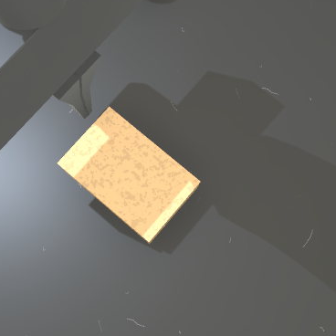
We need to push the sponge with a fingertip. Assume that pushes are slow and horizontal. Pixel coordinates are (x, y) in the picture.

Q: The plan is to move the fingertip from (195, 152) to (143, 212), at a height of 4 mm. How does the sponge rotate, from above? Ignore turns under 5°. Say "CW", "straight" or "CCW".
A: CW
